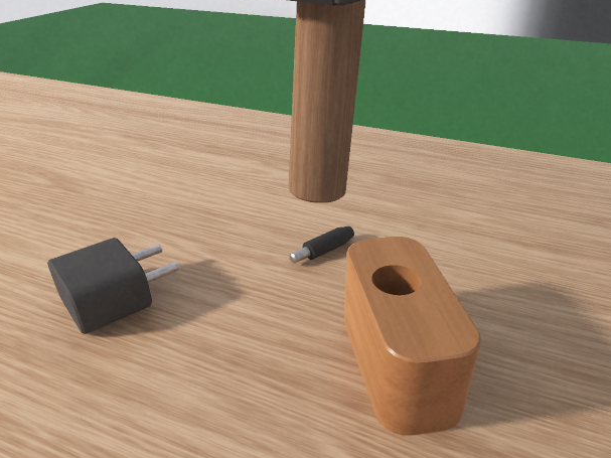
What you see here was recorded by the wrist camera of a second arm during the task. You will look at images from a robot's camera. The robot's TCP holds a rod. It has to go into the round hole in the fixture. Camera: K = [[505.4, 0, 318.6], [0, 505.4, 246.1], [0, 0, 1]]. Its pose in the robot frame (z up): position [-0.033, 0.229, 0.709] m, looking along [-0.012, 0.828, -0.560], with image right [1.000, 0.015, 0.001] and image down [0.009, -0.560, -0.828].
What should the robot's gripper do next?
Tilt the rod's tail end 4 degrees left and 5 degrees towards the camera, pivoting on its bottom. Move the rod 26 mm right and 33 mm away from the camera. Then slide it straight in.
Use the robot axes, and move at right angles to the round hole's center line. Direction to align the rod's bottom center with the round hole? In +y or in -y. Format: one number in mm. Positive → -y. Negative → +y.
-30
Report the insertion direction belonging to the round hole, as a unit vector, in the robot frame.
[0.00, 0.00, -1.00]
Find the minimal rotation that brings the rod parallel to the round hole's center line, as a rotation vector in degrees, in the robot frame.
[5, -4, 0]
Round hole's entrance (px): (396,279)
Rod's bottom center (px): (316,192)
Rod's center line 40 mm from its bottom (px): (329,31)
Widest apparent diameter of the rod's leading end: 51 px
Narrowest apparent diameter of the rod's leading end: 20 px
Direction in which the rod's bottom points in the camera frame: [-0.07, 0.87, 0.49]
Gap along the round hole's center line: 53 mm
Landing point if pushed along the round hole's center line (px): (317,335)
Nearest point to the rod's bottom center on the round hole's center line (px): (410,148)
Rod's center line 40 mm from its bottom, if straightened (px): (316,33)
